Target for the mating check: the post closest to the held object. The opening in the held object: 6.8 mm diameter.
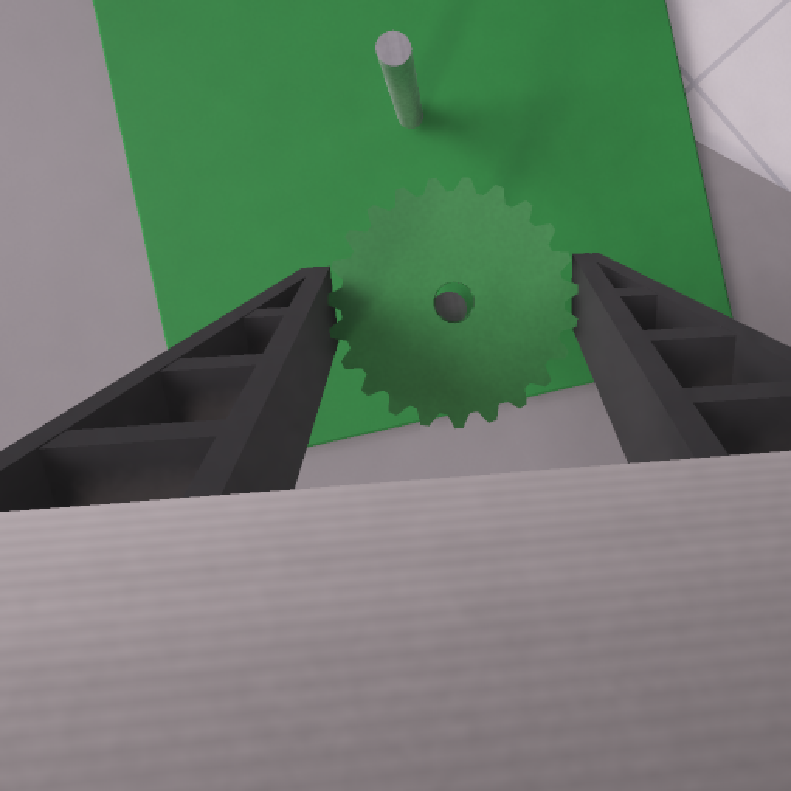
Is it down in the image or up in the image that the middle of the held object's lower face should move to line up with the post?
Down
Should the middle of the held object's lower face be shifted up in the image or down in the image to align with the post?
Down
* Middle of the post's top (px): [449, 309]
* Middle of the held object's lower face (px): [454, 301]
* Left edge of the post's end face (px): [431, 309]
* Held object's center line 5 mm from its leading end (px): [454, 302]
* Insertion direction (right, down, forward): [-0.08, 0.01, 1.00]
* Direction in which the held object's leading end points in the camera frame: [-0.08, 0.01, 1.00]
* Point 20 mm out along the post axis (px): [448, 312]
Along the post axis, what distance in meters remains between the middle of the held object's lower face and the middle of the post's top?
Hard to tell from nearly end-on: probably 0.0000 to 0.0030 m. A side view would settle it.
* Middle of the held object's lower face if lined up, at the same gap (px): [449, 309]
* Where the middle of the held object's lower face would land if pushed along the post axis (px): [454, 301]
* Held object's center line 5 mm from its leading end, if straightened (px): [454, 302]
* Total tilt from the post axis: 0.0 degrees
